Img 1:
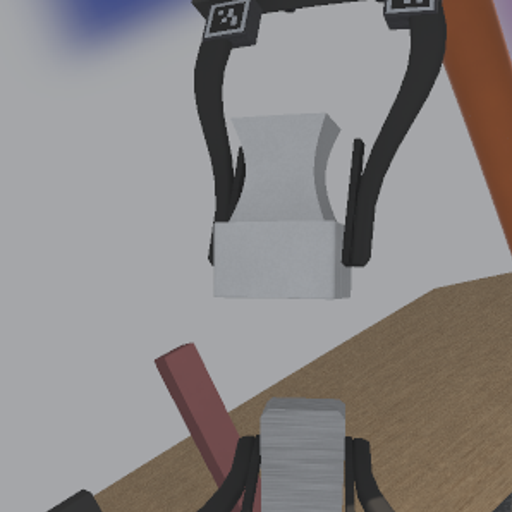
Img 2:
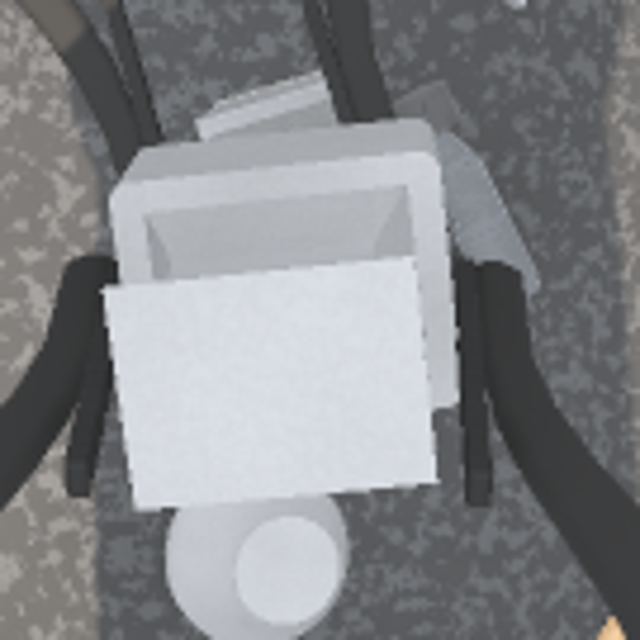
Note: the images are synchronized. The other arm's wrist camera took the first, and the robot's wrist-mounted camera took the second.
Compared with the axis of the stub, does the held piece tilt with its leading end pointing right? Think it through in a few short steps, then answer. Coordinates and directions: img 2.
Leading end at (295, 249)
50 mm back along its center line: (271, 385)
If it were straight, that would be at (256, 347)
The difference has a component of 15.5 px right
At about 11.45 px/mm, that's 15.5 / 11.45 = 1.4 mm
Its rear end leans asin(1.4 / 50) = 2° that way, so its leading end points left
So: no

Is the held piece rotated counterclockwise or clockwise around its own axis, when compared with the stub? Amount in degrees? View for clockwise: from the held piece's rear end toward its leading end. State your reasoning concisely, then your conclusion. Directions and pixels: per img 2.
Across its leading end, its midline runs from (148, 265) to (444, 234)
Matched to the stub, that would run from (154, 291) to (438, 206)
So it's rolled about 11° clockwise
So: clockwise, 11°

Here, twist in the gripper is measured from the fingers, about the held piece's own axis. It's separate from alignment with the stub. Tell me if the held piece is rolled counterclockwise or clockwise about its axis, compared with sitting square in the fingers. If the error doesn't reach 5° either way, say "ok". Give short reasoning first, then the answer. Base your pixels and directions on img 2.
Across its leading end, its midline runs from (148, 265) to (444, 234)
Square in the fingers, that would run from (146, 246) to (444, 252)
So it's rolled about 7° counterclockwise
So: counterclockwise

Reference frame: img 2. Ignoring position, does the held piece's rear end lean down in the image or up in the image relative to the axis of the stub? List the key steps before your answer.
Leading end at (295, 249)
50 mm back along its center line: (271, 385)
If it were straight, that would be at (256, 347)
The difference has a component of 38.7 px down in the image
At about 11.16 px/mm, that's 38.7 / 11.16 = 3.5 mm
Its rear end leans asin(3.5 / 50) = 4° that way, so its leading end points up in the image
So: down

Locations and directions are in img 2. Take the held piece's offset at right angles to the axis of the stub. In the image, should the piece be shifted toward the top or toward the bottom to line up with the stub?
Toward the bottom

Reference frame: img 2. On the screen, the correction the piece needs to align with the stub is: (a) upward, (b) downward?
(b) downward

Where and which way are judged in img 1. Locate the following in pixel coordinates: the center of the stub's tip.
(304, 403)

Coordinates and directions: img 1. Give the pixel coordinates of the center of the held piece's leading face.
(284, 297)

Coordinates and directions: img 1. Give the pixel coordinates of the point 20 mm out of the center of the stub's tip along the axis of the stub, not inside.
(305, 336)

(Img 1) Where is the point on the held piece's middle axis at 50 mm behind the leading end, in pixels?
(287, 124)

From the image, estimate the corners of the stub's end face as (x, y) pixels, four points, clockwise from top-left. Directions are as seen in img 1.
(273, 397), (338, 399), (338, 410), (268, 408)

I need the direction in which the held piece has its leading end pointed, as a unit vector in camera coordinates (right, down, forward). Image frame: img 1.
[-0.02, 0.98, 0.20]

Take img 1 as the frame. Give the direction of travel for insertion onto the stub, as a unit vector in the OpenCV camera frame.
[-0.02, 0.96, 0.28]

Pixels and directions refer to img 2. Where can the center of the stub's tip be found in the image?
(266, 223)

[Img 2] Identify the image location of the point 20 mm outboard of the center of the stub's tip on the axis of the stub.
(252, 249)

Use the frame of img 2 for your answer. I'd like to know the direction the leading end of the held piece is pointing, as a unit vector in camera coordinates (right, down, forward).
[0.05, -0.21, 0.98]

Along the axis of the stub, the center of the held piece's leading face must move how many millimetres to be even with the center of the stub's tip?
31.2 mm

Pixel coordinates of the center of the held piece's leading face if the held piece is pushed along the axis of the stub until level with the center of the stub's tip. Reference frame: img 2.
(311, 209)

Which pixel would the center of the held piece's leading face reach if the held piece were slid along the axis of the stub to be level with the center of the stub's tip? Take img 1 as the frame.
(283, 403)

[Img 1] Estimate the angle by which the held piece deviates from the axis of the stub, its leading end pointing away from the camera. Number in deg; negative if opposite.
-4

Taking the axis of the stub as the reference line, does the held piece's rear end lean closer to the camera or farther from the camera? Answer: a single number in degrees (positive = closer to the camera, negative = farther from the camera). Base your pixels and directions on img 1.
-4
